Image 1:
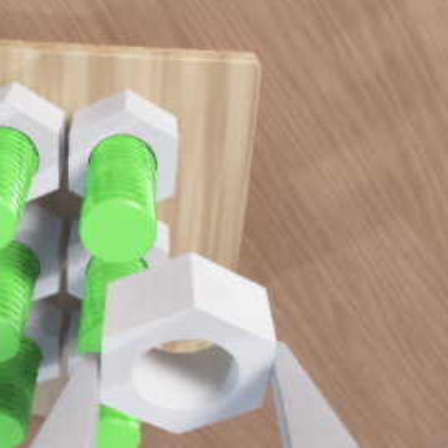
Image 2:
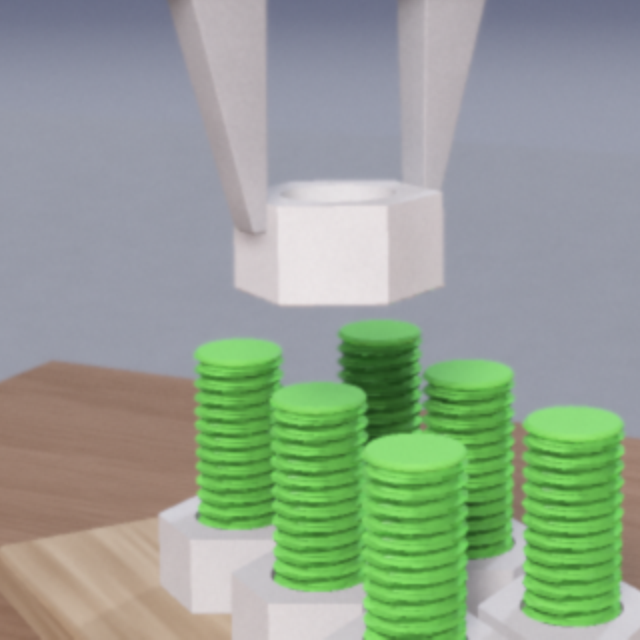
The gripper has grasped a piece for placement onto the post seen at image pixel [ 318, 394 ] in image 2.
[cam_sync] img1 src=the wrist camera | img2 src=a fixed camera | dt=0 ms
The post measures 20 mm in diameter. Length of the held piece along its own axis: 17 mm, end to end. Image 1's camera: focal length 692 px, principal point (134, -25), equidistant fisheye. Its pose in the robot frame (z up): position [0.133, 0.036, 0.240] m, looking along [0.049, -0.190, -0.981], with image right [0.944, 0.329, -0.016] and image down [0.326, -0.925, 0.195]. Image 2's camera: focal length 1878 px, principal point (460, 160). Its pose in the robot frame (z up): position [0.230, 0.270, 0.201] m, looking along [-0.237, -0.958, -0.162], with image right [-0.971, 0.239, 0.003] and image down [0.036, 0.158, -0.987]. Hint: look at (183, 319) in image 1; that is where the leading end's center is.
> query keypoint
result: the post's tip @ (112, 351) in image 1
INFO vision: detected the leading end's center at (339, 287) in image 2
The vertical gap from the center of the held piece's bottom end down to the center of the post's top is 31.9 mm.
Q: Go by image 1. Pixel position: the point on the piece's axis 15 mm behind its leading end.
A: (185, 369)
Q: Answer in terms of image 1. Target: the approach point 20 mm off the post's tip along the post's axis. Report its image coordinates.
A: (109, 401)
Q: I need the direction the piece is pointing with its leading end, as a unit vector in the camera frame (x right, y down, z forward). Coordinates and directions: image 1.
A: [0.03, -0.23, 0.97]
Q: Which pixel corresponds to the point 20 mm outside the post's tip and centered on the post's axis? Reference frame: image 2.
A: (318, 298)
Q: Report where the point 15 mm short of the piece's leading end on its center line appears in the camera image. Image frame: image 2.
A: (338, 204)
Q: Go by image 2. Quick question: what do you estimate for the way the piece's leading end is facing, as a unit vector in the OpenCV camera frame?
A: [0.01, 0.99, 0.12]
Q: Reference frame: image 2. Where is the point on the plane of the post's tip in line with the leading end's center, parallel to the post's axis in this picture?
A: (340, 459)
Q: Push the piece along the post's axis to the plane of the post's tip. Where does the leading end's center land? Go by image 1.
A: (177, 239)
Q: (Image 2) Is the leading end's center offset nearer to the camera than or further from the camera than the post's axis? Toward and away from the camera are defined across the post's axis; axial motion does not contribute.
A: Nearer
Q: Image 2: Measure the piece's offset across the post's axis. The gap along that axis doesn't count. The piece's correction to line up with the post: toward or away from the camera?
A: Away
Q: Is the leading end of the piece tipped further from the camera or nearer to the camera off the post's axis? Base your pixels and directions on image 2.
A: Nearer
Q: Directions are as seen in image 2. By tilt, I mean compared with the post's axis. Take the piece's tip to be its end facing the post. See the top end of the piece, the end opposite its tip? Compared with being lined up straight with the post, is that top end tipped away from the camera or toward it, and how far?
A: Away from the camera, 2 degrees.
